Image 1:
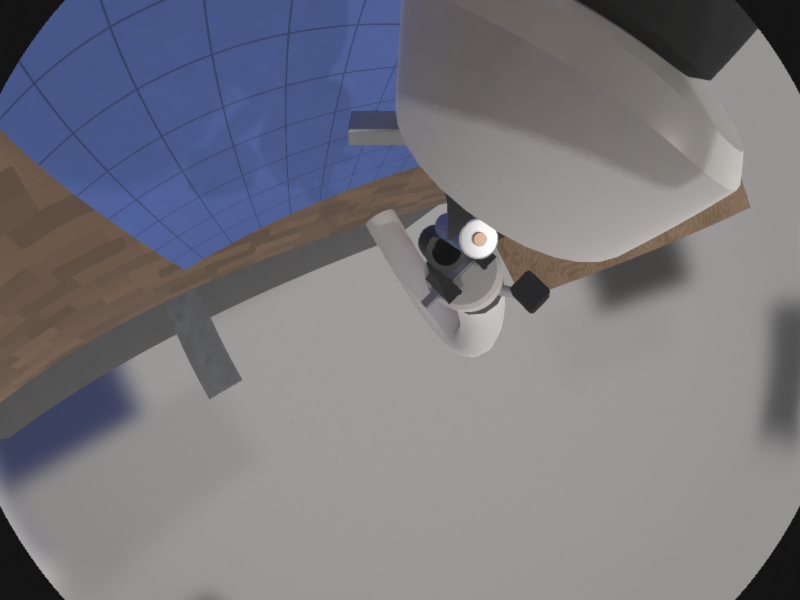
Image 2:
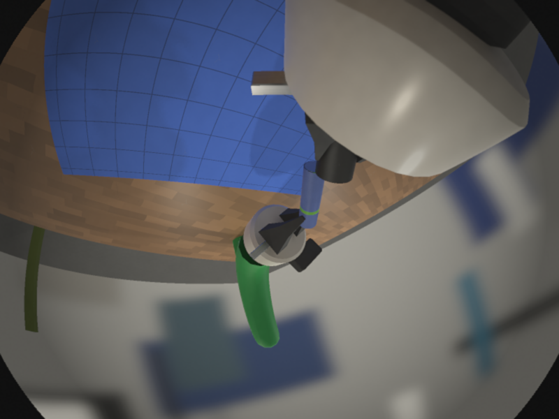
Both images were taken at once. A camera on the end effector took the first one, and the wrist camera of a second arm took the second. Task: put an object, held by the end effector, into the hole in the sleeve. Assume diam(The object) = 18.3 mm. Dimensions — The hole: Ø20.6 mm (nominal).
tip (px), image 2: [315, 166]
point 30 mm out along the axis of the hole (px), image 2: [328, 205]
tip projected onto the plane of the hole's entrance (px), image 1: [448, 226]
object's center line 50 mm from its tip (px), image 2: [309, 211]
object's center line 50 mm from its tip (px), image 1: [469, 234]
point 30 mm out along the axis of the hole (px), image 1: [460, 262]
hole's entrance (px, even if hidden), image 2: [334, 173]
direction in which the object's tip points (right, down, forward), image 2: [0.00, -0.71, -0.70]
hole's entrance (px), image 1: [446, 251]

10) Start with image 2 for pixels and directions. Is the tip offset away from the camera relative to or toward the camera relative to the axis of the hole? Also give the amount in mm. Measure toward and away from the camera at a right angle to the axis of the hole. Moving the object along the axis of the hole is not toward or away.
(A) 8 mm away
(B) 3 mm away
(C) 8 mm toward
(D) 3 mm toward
A

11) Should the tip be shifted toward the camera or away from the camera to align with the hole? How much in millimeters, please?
toward, 8 mm

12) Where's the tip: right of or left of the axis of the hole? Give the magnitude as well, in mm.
left, 15 mm

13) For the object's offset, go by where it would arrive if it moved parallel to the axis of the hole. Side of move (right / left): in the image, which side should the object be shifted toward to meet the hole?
Right
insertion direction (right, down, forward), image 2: [0.01, -0.77, -0.64]
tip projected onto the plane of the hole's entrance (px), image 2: [315, 165]

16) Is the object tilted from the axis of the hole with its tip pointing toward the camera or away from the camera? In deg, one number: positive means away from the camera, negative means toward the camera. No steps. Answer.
-5

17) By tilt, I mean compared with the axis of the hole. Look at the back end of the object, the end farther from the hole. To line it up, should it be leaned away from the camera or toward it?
Toward it
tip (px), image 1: [448, 226]
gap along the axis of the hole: 1 mm

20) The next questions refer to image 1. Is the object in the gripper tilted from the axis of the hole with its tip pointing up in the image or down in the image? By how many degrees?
down, 3 deg
